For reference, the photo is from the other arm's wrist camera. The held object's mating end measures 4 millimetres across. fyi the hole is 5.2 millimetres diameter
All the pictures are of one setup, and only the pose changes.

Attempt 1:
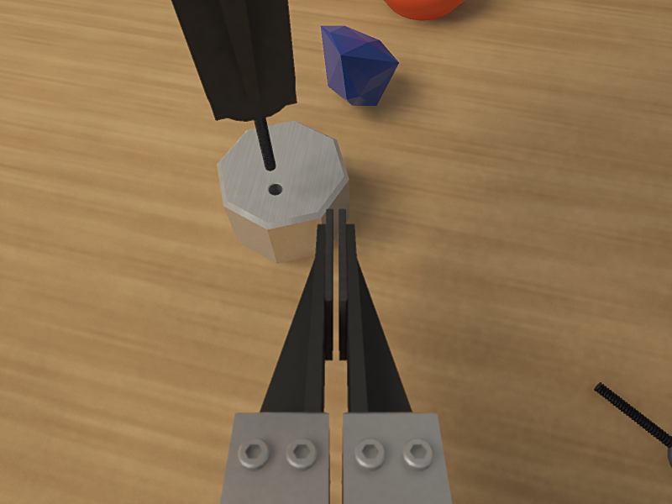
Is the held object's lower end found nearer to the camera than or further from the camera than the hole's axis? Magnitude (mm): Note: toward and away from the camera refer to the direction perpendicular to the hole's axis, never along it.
0 mm
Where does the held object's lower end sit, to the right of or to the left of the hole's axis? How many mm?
0 mm
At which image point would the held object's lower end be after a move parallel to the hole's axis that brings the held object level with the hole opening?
(275, 188)
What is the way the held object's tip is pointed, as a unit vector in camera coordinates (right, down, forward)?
[0.02, 0.47, 0.88]

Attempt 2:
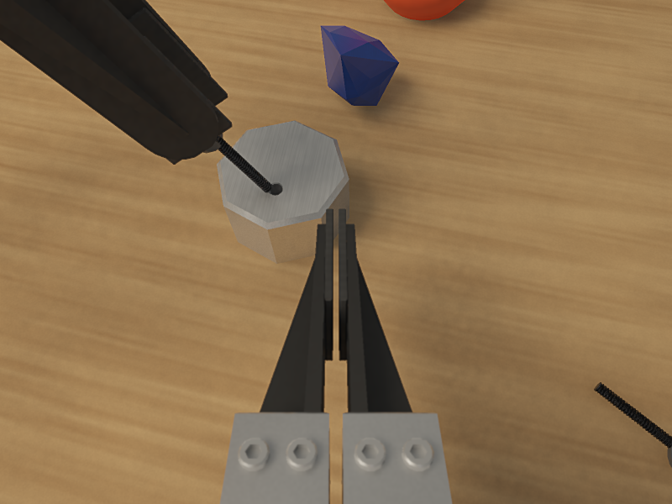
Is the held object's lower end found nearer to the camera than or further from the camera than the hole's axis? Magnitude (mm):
0 mm
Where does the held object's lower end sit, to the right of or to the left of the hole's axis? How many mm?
Left, 2 mm
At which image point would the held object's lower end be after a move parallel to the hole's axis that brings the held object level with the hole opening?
(269, 190)
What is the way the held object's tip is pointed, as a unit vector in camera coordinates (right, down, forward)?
[0.48, 0.44, 0.75]

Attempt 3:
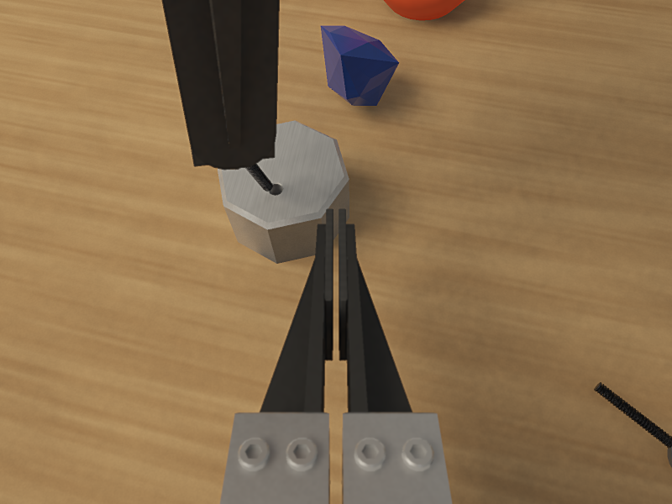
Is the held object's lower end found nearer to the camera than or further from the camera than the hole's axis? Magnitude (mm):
Nearer, 1 mm
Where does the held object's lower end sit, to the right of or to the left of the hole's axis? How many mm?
Left, 2 mm
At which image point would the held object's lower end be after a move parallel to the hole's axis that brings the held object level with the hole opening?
(269, 191)
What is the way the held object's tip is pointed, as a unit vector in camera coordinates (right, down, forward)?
[0.17, 0.24, 0.96]

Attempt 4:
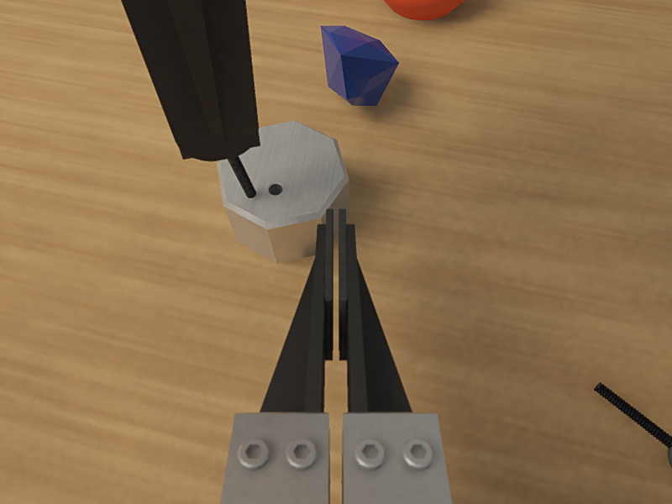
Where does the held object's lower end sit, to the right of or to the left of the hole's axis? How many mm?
Left, 9 mm
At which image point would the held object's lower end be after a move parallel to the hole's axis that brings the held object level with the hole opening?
(251, 194)
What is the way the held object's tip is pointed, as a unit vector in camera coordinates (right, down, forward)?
[0.12, 0.44, 0.89]

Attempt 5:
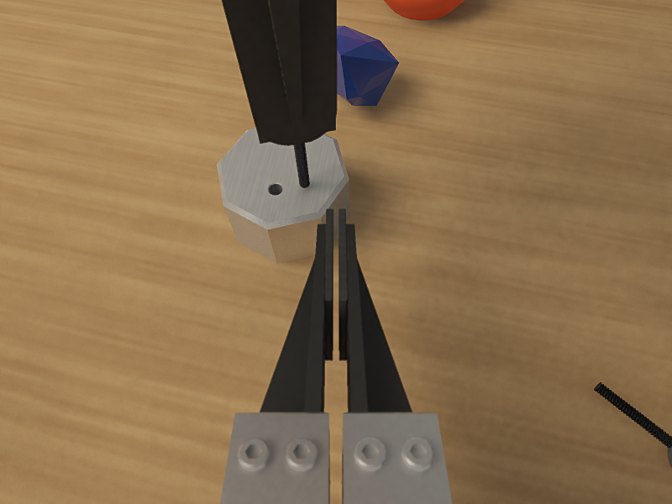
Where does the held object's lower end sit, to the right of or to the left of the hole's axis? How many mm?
Right, 11 mm
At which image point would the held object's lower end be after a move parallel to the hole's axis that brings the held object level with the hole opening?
(304, 186)
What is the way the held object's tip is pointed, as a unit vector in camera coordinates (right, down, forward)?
[0.02, 0.47, 0.88]
